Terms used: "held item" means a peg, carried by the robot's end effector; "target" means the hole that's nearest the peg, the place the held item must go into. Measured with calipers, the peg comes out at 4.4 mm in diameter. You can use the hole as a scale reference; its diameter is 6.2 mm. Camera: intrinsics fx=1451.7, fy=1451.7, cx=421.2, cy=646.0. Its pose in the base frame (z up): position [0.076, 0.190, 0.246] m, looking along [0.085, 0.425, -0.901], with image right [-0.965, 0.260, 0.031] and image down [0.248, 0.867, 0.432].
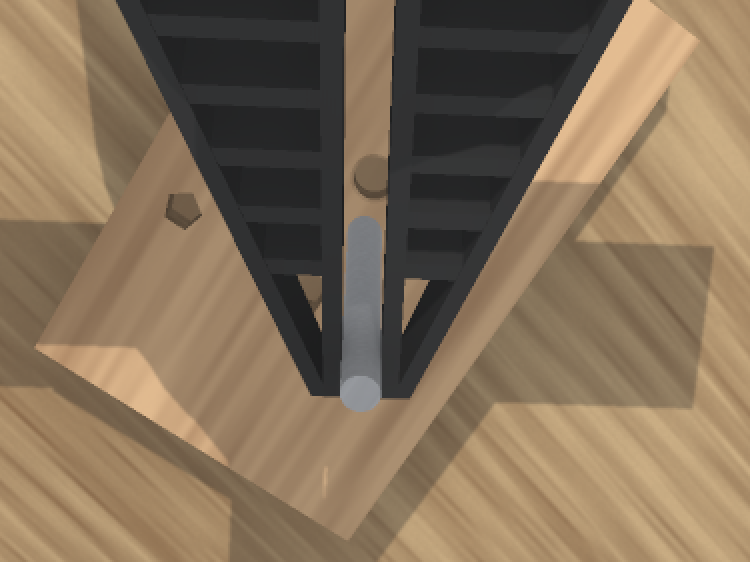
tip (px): [364, 232]
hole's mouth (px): [374, 178]
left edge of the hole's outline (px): [353, 178]
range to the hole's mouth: 23.0 cm
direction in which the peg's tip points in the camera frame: [-0.02, -0.63, 0.77]
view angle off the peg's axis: 23°

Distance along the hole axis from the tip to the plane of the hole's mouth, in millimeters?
Can't tell exactly when looking along the axis: roughly 28 to 52 mm. A look from the side would settle it.
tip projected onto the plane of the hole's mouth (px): [365, 193]
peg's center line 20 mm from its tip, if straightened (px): [363, 262]

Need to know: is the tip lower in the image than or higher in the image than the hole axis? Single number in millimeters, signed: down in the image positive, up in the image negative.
2.2

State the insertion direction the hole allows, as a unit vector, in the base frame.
[0.00, 0.00, -1.00]

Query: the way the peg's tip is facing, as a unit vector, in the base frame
[-0.07, -0.23, -0.97]

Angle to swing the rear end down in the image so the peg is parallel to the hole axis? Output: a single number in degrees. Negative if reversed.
-14

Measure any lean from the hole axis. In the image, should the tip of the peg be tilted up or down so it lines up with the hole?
down

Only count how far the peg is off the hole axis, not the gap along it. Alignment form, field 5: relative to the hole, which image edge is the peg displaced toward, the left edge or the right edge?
Left edge

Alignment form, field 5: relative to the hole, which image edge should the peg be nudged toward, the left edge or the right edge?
Right edge

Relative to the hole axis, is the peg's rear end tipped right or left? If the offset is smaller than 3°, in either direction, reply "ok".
ok

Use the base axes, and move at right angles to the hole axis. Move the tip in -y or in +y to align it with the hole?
-y
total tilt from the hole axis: 14°
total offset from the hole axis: 2.6 mm
